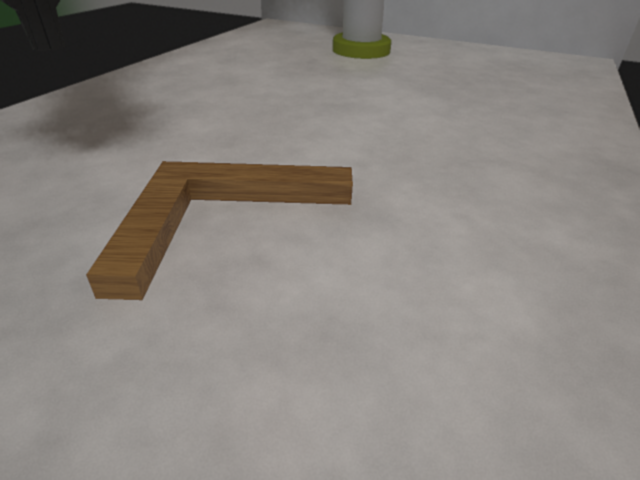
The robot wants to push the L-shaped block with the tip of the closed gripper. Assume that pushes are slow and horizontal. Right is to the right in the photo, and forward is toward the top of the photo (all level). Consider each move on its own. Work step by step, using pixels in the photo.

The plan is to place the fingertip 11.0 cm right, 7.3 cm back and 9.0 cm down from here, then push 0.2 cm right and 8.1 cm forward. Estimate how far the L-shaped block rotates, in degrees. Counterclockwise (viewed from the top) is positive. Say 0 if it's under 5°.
Center of mass: [214, 200]
Path: [208, 225] to [230, 168]
The line of the push goes through the center of mass.
That leaves almost no lever to turn it.
Answer: 0

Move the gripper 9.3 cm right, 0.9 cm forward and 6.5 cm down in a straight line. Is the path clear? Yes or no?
Path of the gripper's tip: [49, 48] to [204, 137]
Height above the table: 9.4 cm to 2.9 cm
Nothing is in the way.
Answer: Yes

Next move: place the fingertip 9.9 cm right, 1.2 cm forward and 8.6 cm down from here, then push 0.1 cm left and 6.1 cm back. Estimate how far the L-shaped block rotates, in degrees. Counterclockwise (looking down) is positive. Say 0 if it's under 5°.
Center of mass: [214, 200]
Path: [215, 159] to [196, 199]
Looking along the push, its line passes 1.3 cm right of the center of mass.
Pushing on the right turns it counterclockwise.
Answer: 23

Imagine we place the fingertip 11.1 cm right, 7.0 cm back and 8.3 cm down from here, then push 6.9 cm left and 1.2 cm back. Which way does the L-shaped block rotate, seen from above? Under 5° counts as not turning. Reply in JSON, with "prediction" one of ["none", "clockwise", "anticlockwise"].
Center of mass: [214, 200]
Path: [209, 212] to [98, 220]
Looking along the push, its line passes 1.9 cm left of the center of mass.
Pushing on the left turns it clockwise.
Answer: {"prediction": "clockwise"}
